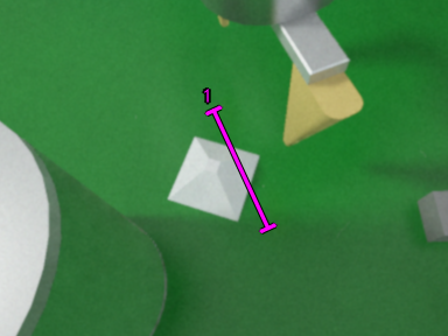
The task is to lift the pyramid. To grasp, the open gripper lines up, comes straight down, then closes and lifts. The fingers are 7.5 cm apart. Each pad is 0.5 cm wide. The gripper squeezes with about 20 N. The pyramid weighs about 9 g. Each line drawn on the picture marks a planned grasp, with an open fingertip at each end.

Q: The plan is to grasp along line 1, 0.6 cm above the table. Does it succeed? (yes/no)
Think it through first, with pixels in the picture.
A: Open fingertips: [213, 110] and [268, 228]
Way in: clear.
The fingers overlap it by 0.5 cm from their tips.
They meet a corner or a slope.
That's too steep for friction to hold.
Answer: no
